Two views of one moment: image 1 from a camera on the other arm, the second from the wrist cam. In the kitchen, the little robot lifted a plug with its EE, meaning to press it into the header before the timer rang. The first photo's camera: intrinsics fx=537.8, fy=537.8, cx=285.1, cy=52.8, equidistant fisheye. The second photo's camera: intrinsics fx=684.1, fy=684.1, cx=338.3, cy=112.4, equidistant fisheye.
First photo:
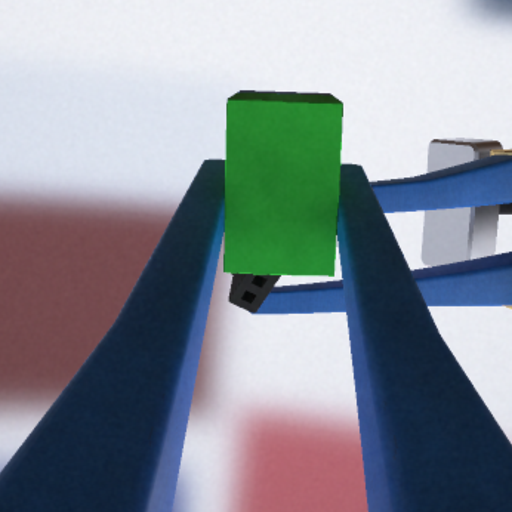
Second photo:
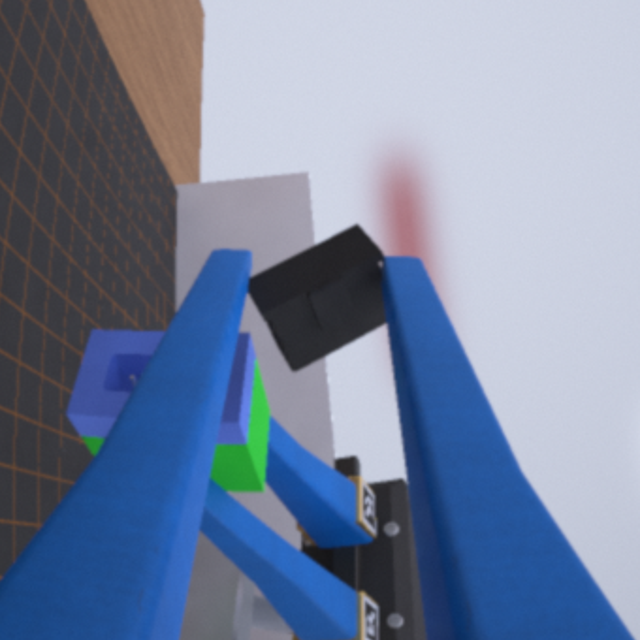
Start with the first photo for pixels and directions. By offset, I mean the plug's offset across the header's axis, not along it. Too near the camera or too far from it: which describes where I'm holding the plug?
Too far from it.

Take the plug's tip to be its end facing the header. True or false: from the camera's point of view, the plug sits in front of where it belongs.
False

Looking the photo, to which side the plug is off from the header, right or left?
Left

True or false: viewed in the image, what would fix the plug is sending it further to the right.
True

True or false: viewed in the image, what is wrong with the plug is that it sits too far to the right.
False

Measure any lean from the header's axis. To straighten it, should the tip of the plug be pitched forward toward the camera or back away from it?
The tip should be pitched forward toward the camera.
